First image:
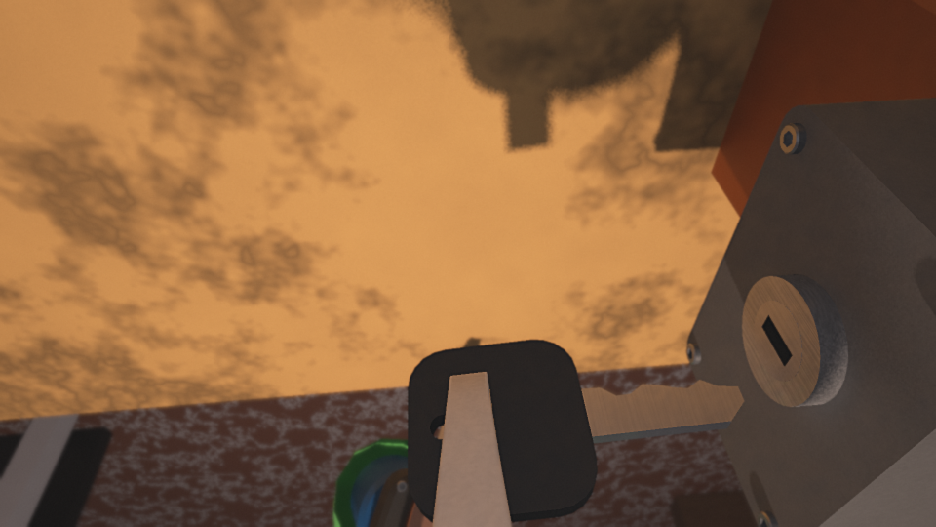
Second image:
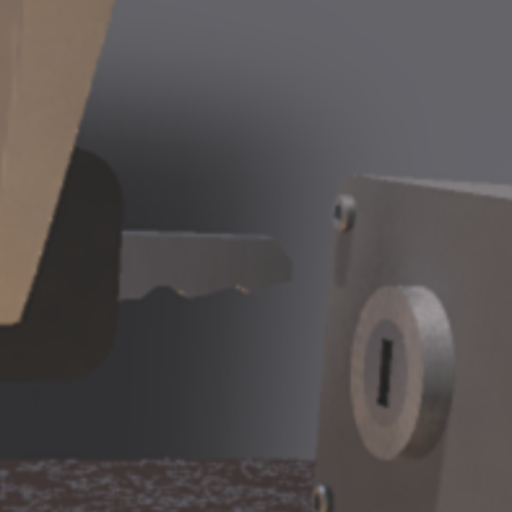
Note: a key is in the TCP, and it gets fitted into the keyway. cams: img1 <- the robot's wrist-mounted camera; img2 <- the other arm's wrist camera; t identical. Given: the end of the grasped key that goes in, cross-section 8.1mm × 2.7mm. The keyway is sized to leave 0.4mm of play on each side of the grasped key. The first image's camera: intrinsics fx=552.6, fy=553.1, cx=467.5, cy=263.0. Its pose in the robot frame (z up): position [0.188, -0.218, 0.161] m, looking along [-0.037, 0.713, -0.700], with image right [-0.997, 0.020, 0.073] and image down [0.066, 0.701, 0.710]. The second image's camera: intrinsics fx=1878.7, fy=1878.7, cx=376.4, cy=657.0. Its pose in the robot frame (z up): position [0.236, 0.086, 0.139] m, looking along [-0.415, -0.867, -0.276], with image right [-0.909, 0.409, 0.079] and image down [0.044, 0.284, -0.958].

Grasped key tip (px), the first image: [738, 397]
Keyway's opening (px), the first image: [776, 340]
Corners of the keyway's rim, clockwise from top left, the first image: [768, 314], [792, 355], [784, 367], [761, 326]
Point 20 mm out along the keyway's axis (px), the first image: [664, 348]
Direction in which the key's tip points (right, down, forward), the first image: [0.99, -0.12, -0.03]
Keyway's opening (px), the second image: [385, 373]
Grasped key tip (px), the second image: [287, 269]
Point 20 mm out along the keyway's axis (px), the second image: [242, 370]
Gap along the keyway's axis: 13.3 mm
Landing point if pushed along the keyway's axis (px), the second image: [381, 274]
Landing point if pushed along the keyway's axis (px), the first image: [822, 391]

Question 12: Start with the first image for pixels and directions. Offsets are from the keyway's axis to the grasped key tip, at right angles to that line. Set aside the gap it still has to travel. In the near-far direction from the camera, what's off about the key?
It's too near the camera.

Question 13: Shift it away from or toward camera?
Away

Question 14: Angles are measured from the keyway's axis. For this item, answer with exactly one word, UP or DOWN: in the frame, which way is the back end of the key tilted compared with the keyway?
DOWN

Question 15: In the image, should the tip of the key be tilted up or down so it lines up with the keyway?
down

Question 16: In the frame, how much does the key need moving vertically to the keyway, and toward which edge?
8.7 mm, toward the top edge

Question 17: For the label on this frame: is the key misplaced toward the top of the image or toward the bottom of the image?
Bottom

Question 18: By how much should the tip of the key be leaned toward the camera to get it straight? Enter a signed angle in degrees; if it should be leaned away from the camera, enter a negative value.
-5°

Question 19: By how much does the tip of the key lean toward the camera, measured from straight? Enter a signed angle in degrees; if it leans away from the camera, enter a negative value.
5°

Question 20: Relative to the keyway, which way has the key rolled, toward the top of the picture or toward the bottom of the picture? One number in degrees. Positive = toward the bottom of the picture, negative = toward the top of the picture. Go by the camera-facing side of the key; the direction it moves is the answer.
3

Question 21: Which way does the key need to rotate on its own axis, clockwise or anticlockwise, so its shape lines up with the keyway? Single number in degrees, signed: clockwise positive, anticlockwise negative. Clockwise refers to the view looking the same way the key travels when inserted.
-3

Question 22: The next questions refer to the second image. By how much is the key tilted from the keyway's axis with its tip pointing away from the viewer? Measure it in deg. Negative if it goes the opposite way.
5

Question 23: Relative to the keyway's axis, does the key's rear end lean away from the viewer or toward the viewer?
Toward
